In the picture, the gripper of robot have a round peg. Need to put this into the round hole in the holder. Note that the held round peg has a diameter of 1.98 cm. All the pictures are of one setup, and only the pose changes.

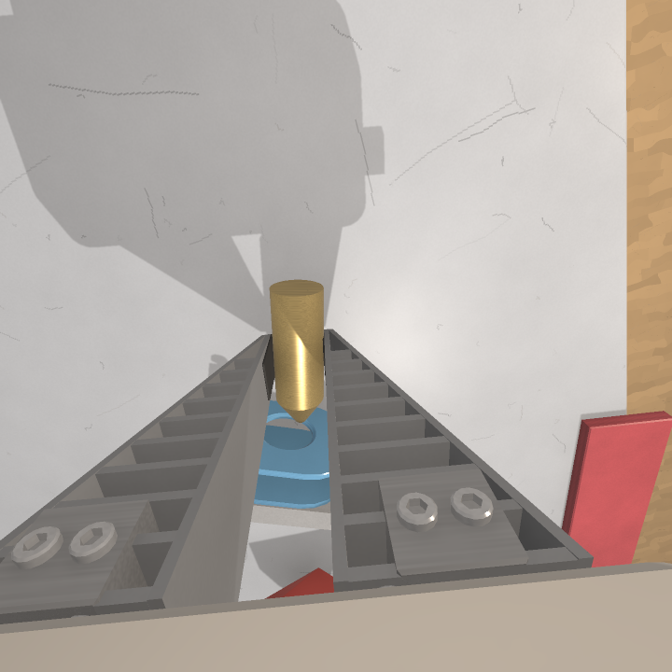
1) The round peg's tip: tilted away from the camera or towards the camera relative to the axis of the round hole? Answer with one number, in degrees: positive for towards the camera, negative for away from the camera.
-2

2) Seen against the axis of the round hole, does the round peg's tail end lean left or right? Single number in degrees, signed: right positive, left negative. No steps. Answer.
-10

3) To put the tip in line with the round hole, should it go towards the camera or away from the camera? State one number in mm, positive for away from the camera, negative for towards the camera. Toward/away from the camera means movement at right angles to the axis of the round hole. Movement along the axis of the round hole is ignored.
0.5

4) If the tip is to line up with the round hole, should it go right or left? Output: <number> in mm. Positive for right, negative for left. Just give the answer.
-4.9
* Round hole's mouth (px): (287, 430)

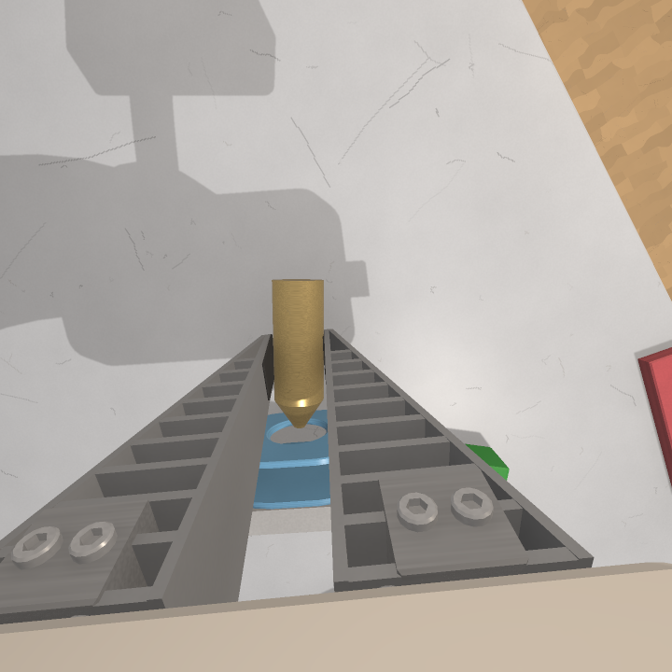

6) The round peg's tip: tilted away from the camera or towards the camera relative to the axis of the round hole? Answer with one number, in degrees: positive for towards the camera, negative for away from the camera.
-1

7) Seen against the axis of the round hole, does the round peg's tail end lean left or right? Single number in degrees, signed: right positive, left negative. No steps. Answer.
4

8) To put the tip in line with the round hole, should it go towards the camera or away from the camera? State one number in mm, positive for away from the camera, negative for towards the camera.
-2.4

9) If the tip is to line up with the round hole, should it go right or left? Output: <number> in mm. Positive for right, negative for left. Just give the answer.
-0.7
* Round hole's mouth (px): (298, 430)

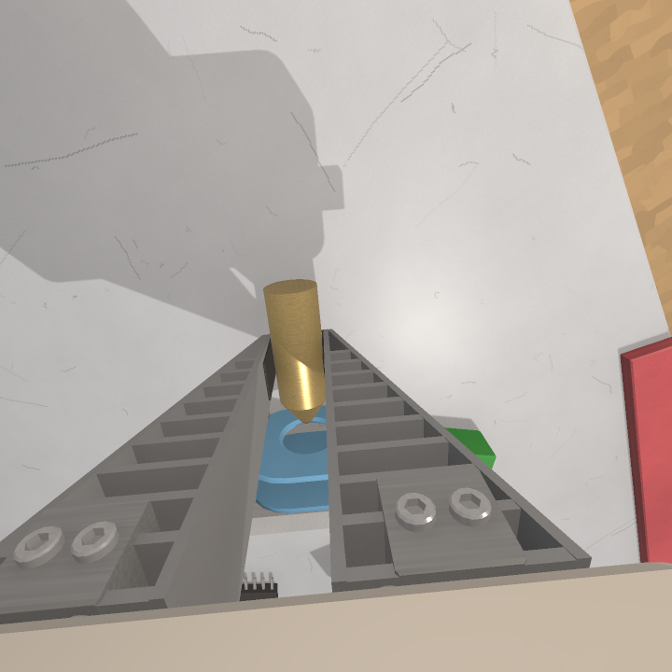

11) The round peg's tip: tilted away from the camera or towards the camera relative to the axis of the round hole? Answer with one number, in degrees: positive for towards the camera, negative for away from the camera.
0

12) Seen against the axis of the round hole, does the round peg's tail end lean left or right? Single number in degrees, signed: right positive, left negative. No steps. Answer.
0

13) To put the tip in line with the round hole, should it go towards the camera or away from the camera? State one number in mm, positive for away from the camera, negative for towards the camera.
0.0

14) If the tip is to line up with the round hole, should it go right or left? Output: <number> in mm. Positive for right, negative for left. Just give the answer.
0.0
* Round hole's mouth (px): (308, 434)

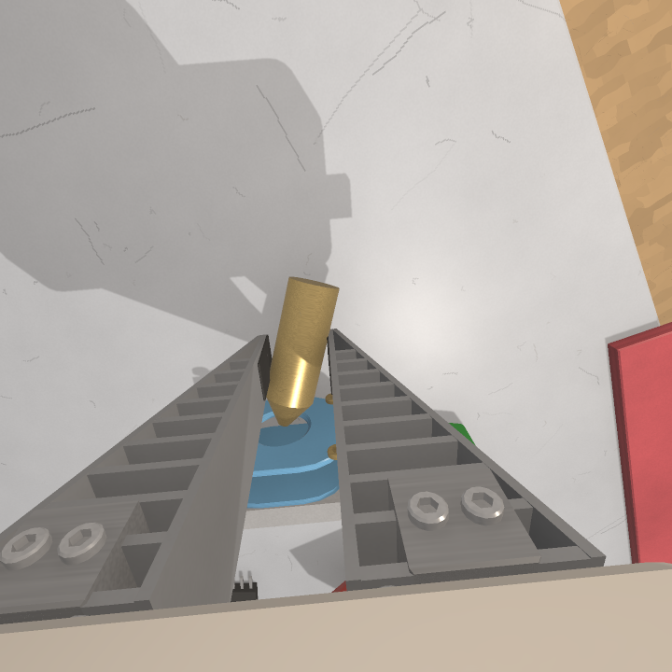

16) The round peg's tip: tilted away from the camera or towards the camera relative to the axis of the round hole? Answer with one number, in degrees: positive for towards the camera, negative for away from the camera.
7

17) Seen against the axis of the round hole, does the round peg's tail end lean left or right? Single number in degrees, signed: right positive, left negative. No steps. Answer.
19

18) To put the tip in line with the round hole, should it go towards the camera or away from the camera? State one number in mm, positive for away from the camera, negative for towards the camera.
1.3

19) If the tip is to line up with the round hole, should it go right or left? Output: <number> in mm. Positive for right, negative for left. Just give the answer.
-1.3
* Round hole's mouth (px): (280, 426)

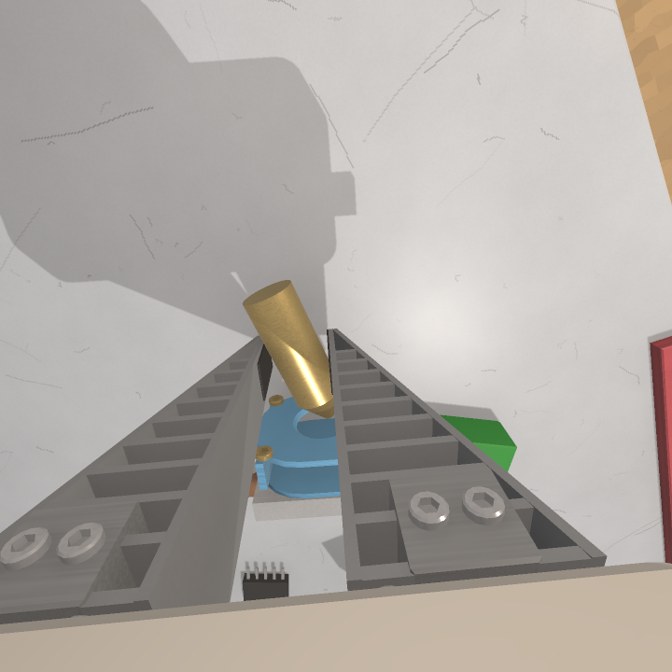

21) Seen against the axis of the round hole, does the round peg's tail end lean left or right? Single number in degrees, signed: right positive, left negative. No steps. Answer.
-18

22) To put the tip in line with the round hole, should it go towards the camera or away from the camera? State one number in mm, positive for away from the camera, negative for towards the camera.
-1.5

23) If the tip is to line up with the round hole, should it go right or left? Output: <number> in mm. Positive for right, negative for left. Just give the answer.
-3.0
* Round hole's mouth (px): (323, 419)

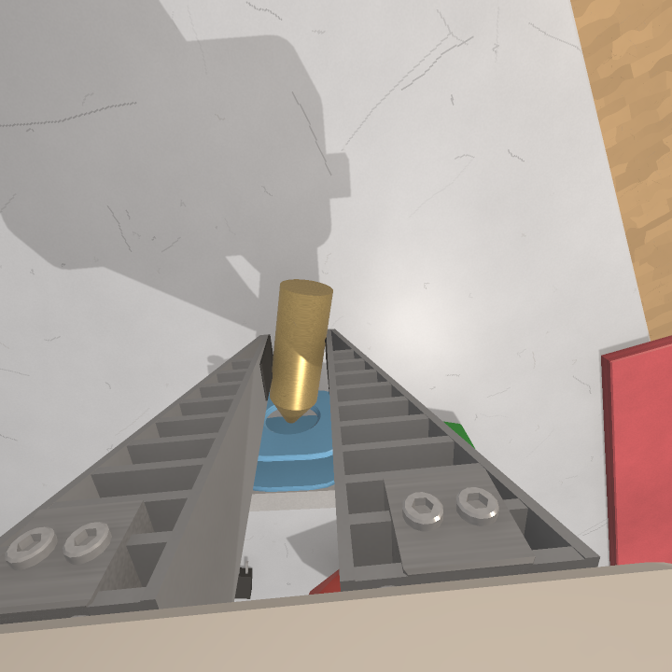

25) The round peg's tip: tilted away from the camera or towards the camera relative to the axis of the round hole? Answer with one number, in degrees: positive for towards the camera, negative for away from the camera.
-1

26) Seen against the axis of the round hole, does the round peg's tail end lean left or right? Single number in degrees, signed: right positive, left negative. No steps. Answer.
9

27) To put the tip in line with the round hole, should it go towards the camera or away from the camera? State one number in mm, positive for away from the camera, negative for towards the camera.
3.6

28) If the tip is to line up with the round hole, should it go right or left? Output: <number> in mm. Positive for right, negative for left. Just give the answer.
0.5
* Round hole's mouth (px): (291, 416)

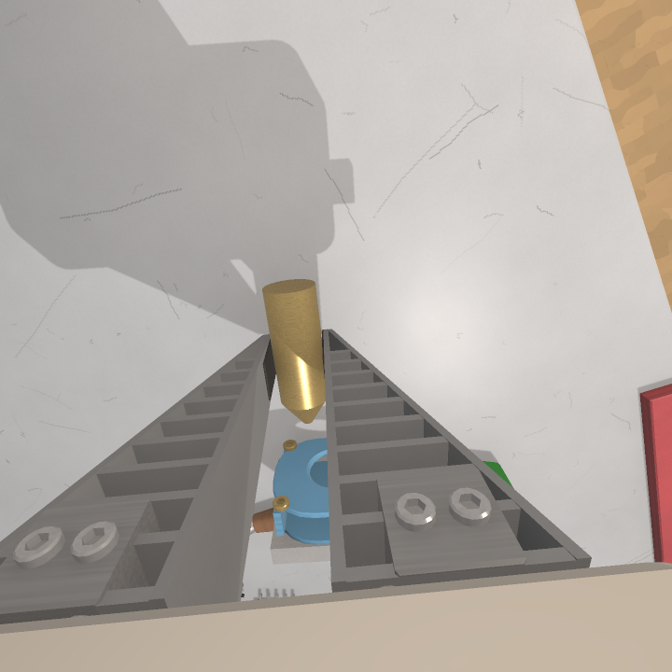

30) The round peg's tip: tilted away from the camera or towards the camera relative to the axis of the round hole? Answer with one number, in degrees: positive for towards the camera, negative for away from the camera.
1

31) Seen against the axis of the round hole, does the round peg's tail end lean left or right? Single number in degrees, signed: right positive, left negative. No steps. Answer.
-1

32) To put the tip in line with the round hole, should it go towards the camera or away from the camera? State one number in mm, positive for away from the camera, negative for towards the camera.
0.8

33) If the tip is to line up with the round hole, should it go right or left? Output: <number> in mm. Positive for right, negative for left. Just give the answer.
9.3
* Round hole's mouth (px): (334, 467)

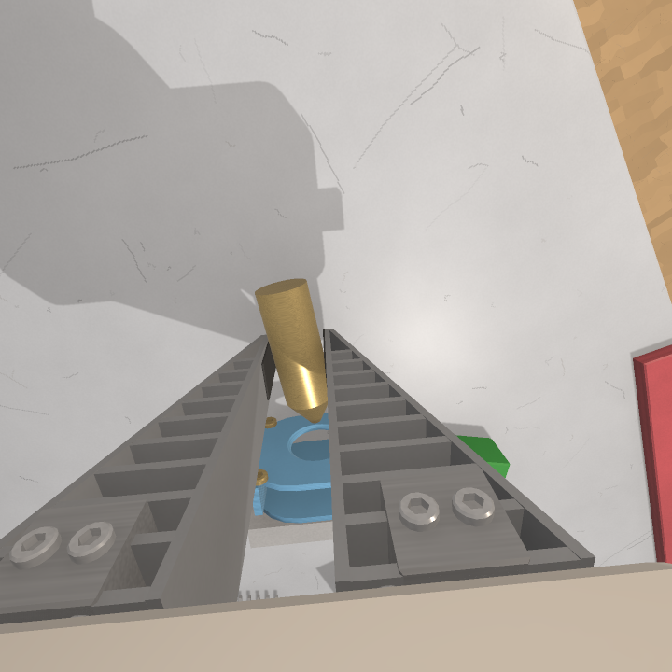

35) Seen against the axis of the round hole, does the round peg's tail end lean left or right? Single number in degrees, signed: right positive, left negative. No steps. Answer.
-7

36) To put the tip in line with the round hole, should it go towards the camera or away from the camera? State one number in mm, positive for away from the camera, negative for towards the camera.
-3.9

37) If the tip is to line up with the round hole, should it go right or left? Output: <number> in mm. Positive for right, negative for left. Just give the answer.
-0.3
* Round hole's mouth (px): (317, 441)
